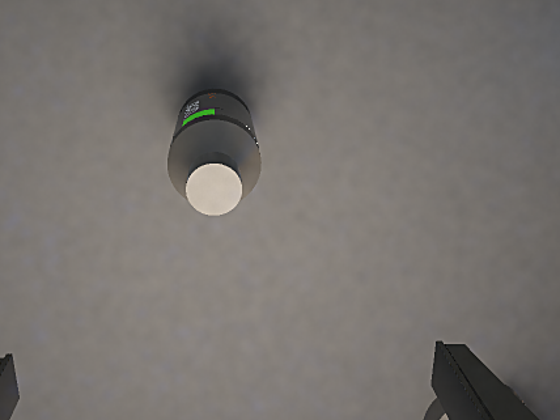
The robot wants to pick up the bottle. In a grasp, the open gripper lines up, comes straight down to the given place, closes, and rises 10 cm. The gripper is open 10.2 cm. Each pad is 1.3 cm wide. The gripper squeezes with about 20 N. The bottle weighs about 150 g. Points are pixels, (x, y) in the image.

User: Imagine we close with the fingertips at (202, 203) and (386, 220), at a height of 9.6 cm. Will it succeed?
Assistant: No.
